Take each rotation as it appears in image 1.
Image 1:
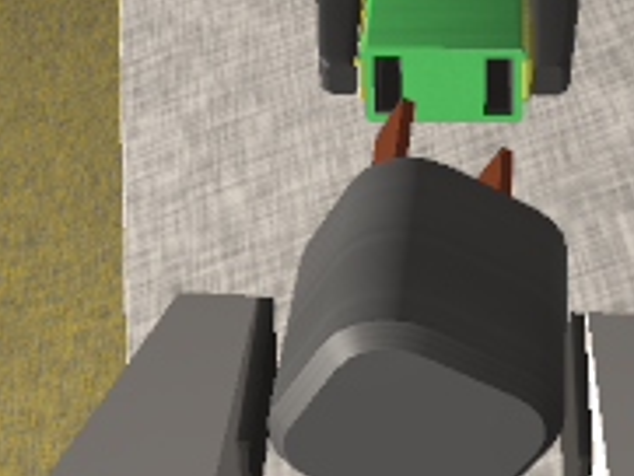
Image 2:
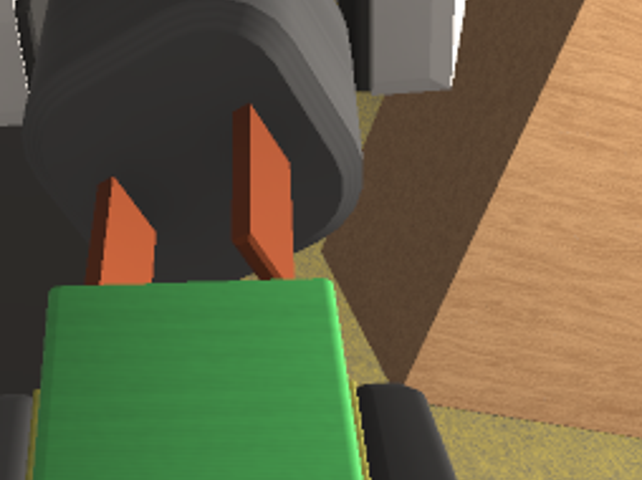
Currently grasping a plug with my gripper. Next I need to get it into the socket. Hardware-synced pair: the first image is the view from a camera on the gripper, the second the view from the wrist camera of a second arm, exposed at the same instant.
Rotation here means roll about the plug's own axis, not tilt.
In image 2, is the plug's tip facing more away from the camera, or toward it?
Toward
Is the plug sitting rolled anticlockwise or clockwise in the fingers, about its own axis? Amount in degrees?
Clockwise, 27°
